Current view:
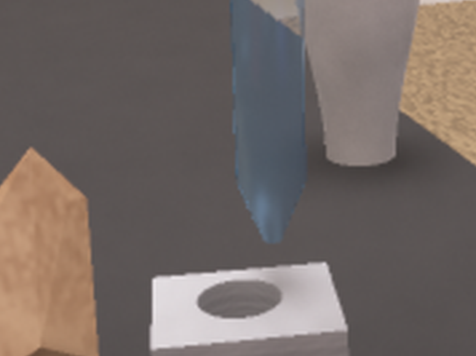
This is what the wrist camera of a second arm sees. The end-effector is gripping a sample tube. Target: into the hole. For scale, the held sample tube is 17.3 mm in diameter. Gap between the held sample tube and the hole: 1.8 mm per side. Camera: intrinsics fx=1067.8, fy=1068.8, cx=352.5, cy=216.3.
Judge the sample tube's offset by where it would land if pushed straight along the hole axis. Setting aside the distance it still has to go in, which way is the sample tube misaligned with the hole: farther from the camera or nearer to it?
Farther
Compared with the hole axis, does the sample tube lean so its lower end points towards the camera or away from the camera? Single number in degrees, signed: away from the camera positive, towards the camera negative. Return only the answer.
-5
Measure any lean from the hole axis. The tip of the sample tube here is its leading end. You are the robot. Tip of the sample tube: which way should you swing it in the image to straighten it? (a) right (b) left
a
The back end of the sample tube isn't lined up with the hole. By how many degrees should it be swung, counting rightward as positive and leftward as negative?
-2°
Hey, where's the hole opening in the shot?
(239, 298)
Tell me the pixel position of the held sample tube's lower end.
(272, 240)
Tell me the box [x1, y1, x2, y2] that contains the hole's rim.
[196, 279, 282, 318]
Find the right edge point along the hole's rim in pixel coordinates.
(282, 295)
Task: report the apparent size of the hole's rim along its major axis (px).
86
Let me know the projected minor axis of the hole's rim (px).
39
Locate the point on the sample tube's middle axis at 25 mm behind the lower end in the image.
(270, 144)
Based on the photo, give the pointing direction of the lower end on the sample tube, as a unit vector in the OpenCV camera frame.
[0.00, 0.95, 0.30]
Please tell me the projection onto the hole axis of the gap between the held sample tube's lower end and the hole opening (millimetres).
9
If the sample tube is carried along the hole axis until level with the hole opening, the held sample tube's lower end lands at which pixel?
(274, 272)
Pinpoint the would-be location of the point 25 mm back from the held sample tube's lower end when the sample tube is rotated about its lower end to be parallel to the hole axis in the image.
(267, 147)
